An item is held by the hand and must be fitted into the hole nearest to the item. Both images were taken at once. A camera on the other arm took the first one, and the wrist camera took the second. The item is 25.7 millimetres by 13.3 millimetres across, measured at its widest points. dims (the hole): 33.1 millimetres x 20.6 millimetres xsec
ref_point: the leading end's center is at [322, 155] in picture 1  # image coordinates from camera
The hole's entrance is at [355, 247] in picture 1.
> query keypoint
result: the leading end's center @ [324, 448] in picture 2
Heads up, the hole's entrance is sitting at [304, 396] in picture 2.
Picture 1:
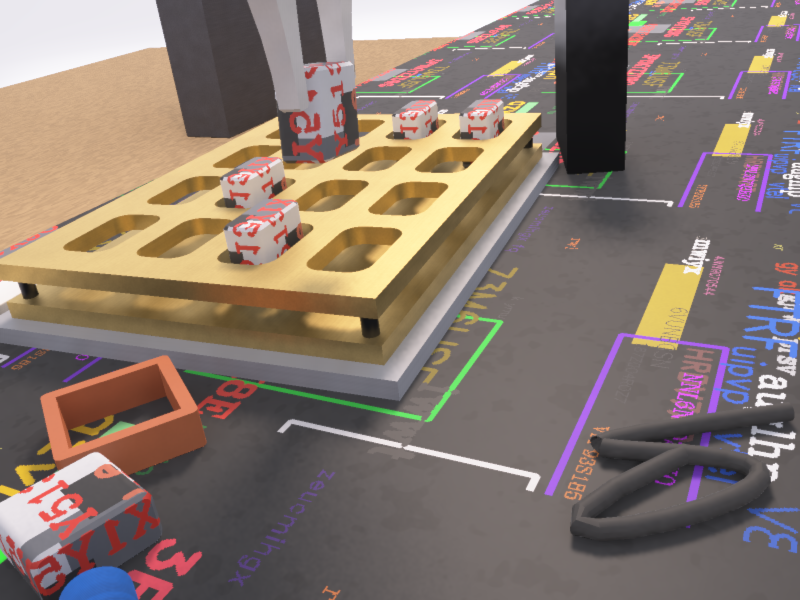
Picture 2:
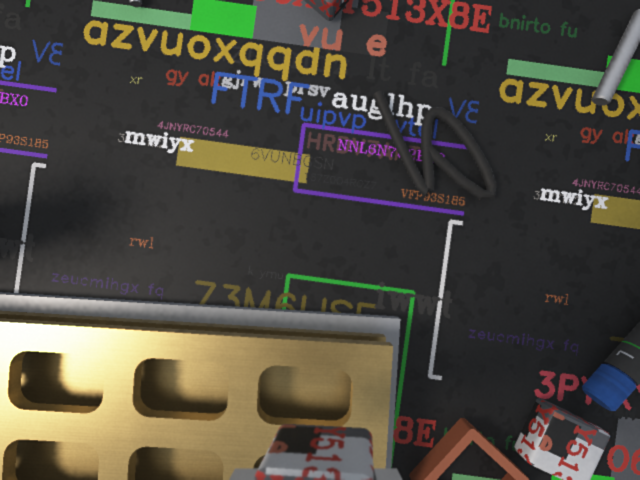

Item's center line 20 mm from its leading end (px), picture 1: [315, 80]
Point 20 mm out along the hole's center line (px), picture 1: [346, 183]
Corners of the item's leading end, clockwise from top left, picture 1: [284, 163], [322, 148], [358, 148], [323, 163]
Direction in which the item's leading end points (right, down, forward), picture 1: [0.06, 0.94, 0.34]
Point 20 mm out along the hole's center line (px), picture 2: [302, 421]
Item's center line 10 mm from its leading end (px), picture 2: [320, 468]
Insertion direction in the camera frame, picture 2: [-0.01, 0.00, 1.00]
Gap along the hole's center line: 30.1 mm
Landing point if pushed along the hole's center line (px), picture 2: [323, 405]
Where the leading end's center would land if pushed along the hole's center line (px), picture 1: [338, 256]
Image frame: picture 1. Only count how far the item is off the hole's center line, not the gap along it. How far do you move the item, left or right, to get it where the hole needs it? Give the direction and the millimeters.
5.4 mm right
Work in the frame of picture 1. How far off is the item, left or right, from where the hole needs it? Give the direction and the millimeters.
5.4 mm left
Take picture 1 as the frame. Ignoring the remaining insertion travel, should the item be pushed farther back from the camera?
Yes.
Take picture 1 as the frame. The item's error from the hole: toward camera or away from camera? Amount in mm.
Toward camera, 4.5 mm.
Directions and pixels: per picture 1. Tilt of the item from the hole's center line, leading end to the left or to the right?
Left
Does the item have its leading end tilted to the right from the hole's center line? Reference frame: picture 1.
No
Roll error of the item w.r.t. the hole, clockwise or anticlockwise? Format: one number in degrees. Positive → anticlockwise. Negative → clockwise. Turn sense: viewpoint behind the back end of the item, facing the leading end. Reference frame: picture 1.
4
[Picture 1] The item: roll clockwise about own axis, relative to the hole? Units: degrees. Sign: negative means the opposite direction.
-4
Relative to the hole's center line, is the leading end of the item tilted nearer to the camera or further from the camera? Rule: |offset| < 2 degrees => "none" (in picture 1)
Nearer
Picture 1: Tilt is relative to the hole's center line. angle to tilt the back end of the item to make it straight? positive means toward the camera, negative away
+7°
